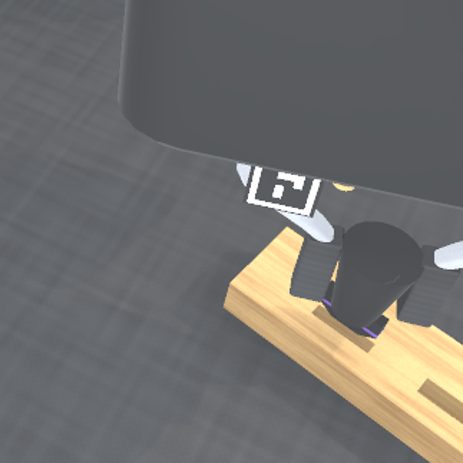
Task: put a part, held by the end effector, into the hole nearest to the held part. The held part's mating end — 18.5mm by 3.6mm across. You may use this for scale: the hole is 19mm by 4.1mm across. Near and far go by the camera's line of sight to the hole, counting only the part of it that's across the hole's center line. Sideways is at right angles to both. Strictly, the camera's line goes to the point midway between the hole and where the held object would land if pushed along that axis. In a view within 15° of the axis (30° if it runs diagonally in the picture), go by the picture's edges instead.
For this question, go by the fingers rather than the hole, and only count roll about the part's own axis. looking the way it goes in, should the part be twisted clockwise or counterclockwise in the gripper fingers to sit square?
counterclockwise
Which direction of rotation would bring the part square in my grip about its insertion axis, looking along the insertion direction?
Counterclockwise
